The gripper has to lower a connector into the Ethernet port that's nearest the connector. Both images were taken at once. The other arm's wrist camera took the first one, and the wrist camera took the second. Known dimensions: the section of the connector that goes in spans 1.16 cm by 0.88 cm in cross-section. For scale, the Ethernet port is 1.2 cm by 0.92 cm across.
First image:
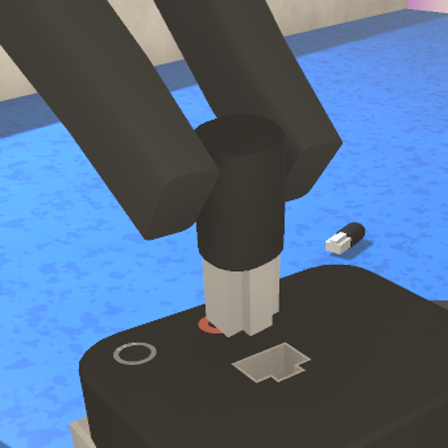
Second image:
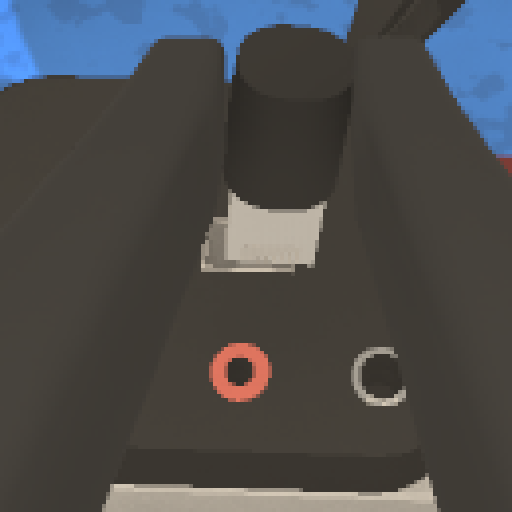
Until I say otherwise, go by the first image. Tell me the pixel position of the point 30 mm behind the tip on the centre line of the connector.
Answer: (239, 167)
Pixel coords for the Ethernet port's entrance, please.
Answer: (271, 361)
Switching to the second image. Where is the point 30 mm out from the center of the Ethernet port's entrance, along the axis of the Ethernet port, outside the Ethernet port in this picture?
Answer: (239, 135)
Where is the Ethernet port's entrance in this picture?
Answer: (249, 245)
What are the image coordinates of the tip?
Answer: (269, 243)
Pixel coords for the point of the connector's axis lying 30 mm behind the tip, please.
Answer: (291, 92)
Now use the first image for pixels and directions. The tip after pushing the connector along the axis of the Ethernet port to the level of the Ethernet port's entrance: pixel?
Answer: (244, 358)
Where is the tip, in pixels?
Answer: (242, 316)
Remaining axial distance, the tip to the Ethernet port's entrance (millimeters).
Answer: 9.3 mm
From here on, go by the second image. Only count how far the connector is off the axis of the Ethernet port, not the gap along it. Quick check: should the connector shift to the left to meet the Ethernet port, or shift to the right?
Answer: It should shift to the left.
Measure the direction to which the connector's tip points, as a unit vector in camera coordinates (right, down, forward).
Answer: [-0.11, 0.74, 0.66]
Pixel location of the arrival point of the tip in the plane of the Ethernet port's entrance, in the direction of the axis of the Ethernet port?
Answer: (271, 273)
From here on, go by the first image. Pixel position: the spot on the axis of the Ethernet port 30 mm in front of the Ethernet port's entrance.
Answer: (270, 210)
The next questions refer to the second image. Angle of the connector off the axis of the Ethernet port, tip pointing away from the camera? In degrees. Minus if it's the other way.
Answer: -9
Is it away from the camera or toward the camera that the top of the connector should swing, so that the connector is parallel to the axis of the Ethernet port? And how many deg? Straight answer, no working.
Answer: Toward, 9°
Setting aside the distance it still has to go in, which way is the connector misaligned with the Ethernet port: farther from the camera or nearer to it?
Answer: Nearer
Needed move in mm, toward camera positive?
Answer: -4.6 mm
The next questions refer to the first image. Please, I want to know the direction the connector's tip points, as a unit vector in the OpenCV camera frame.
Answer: [-0.06, 0.70, 0.71]
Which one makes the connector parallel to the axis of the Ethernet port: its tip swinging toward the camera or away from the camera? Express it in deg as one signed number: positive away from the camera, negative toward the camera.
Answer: -11
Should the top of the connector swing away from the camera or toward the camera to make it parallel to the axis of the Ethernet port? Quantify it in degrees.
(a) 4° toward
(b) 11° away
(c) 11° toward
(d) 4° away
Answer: b
